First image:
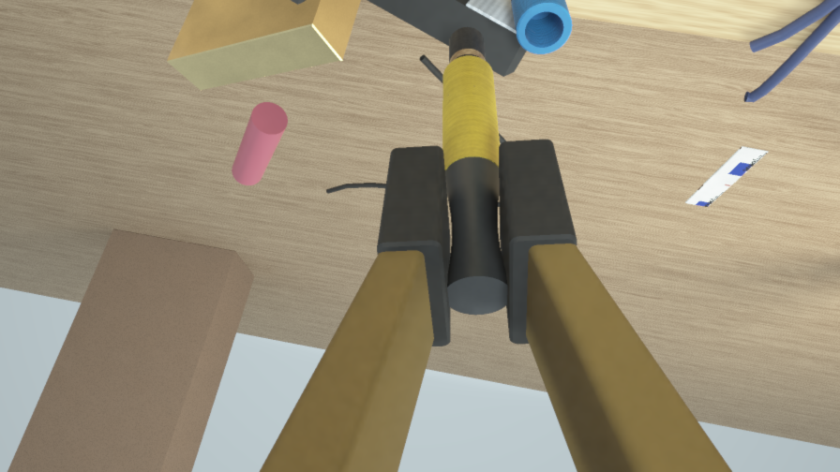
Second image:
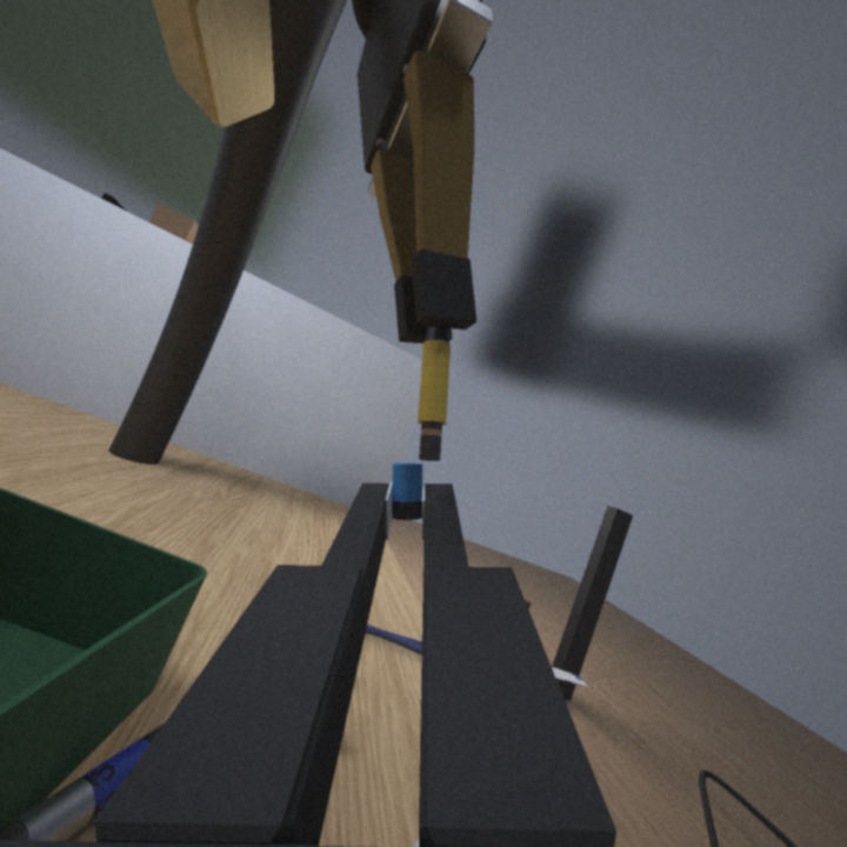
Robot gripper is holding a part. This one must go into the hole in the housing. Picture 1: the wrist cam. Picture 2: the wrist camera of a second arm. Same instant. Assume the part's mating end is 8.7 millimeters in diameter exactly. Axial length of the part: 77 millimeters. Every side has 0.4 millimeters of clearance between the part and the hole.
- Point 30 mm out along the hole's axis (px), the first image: (560, 97)
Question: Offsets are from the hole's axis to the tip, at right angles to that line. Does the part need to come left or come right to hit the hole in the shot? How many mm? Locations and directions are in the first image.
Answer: Right, 19.3 mm
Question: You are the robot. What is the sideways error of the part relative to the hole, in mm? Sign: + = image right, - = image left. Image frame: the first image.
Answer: -19.3 mm
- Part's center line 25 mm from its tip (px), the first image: (469, 103)
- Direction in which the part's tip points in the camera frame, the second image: [-0.07, 0.98, -0.17]
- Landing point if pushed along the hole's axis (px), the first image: (466, 40)
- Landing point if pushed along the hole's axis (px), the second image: (429, 462)
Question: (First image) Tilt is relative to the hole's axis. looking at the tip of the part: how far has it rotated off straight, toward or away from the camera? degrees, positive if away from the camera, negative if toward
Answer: -4°
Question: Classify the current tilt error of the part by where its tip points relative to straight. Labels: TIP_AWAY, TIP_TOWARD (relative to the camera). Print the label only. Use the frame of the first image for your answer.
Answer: TIP_TOWARD
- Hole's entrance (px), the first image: (544, 30)
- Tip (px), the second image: (429, 460)
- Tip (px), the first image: (466, 41)
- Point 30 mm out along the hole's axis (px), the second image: (408, 398)
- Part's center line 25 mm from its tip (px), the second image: (433, 400)
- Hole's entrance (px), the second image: (407, 463)
